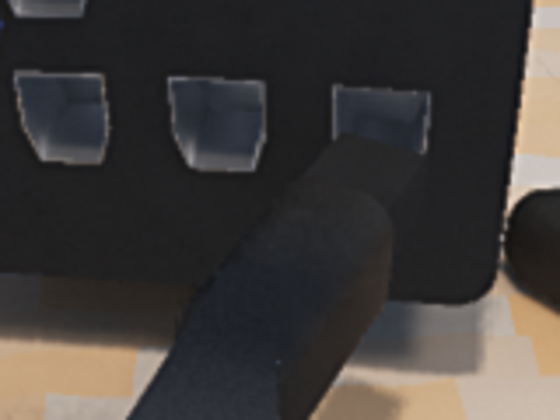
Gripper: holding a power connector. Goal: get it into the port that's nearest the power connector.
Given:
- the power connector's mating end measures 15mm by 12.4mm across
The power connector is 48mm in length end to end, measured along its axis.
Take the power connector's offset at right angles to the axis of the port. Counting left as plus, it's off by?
-1.1 mm
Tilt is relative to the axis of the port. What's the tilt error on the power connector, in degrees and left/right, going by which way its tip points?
18° right
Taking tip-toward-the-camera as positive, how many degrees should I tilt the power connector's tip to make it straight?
4 degrees
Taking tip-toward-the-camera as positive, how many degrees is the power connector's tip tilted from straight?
-4 degrees
